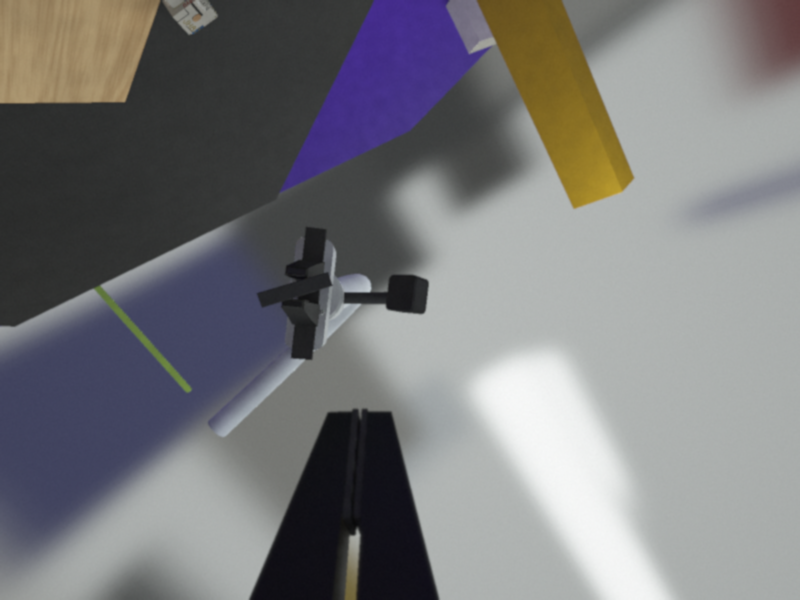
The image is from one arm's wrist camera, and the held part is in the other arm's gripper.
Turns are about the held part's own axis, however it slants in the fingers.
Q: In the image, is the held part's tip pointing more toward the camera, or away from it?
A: Toward

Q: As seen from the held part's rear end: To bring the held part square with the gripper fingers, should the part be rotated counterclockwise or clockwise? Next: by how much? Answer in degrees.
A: 24.7 degrees counterclockwise

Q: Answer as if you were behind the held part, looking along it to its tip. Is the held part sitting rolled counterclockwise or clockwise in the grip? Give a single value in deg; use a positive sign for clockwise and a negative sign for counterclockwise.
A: 24.7

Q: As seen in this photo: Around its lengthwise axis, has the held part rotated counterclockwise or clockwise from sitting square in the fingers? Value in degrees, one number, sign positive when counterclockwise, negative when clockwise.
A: 24.7

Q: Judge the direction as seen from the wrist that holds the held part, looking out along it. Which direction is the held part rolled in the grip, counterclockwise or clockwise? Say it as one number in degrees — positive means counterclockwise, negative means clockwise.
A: -24.7
